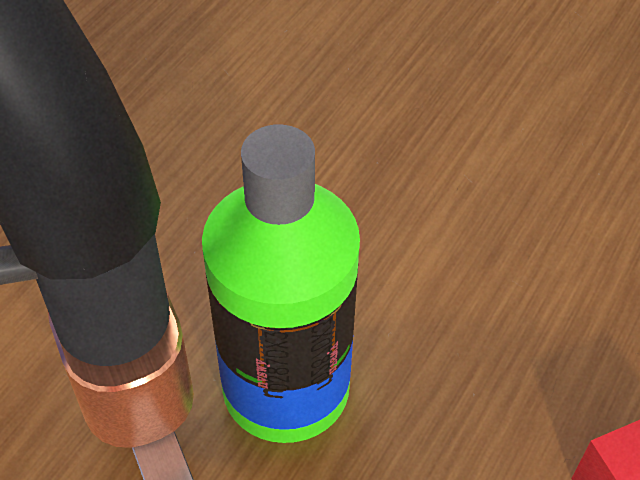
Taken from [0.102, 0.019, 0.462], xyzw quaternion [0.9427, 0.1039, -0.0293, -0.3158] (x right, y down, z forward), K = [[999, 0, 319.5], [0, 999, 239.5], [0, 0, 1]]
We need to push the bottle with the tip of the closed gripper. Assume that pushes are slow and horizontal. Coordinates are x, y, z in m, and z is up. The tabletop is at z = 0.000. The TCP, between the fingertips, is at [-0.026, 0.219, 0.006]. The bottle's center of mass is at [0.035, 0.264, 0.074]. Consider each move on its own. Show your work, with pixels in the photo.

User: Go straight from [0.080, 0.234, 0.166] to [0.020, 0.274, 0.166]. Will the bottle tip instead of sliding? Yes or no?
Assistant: Center of mass: [283, 306]
Path: [379, 258] to [248, 153]
The push is 0.166 m up, and the edge of the base is 0.033 m past the center of mass.
Tipping takes table friction over about 0.2, and most tables have more.
Answer: Yes

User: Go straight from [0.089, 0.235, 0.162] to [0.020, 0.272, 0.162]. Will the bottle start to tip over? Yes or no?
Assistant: Center of mass: [283, 306]
Path: [404, 266] to [247, 162]
The push is 0.162 m up, and the edge of the base is 0.033 m past the center of mass.
Tipping takes table friction over about 0.2, and most tables have more.
Answer: Yes
